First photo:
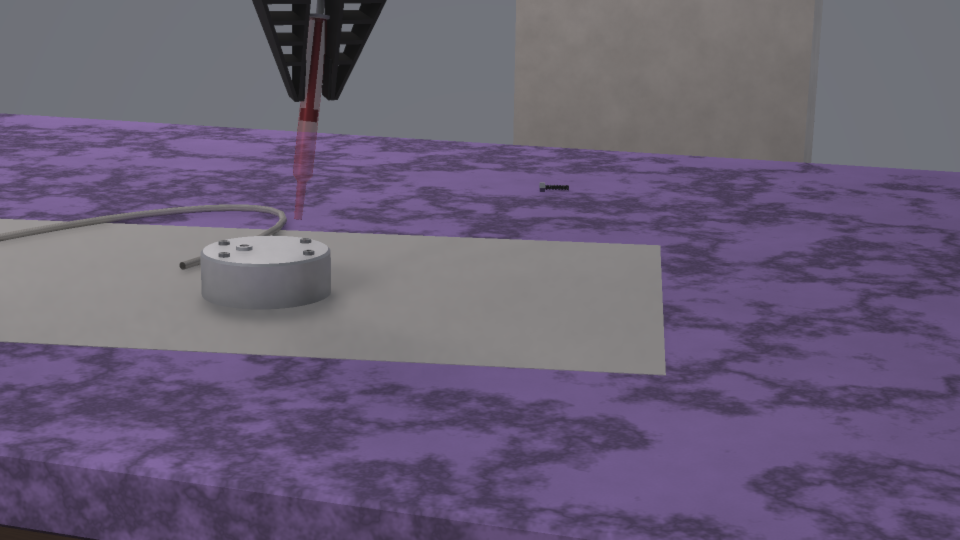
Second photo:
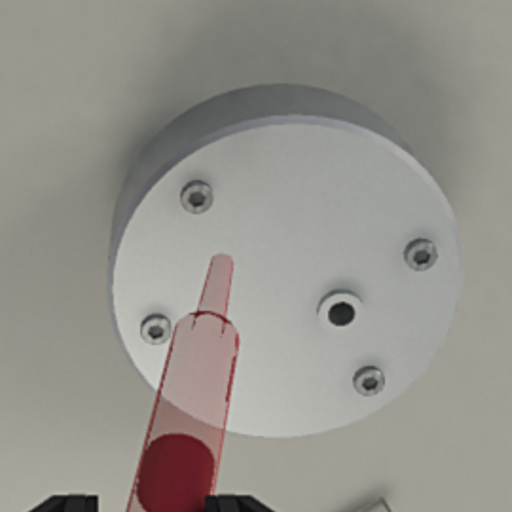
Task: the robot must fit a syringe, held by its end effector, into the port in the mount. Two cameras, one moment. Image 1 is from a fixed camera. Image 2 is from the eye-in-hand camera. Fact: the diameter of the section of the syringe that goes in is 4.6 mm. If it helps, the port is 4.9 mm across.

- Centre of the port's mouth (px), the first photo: [244, 245]
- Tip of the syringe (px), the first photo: [297, 219]
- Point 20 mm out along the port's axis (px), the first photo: [243, 205]
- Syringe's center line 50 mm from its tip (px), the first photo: [308, 116]
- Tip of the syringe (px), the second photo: [222, 263]
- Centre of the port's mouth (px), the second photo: [341, 314]
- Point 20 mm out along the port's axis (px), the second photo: [361, 370]
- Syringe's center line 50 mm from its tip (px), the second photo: [176, 475]
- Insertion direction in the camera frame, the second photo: [0.00, -0.41, 0.91]
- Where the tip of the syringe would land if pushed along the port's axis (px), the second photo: [217, 228]
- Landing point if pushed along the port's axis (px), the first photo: [298, 248]
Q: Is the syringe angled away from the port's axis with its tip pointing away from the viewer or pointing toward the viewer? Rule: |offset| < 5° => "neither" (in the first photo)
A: Toward
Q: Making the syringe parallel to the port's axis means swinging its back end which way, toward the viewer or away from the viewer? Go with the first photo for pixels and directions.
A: Toward
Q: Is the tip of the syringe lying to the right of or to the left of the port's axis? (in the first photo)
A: Right
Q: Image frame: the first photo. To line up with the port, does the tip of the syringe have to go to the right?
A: No
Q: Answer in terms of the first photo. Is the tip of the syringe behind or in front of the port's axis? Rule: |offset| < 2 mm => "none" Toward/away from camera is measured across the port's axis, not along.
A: In front
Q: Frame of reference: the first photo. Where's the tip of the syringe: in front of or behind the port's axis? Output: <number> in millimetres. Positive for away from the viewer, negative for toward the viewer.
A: -9.0
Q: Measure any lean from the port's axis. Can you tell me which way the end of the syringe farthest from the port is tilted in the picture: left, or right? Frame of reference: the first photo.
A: Right
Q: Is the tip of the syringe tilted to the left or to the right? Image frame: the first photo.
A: The tip is tilted to the left.
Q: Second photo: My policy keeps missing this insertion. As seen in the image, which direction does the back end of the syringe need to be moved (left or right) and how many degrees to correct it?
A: Right, 11 degrees
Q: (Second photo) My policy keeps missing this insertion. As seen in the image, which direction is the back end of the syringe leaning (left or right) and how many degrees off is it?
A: Left, 11 degrees
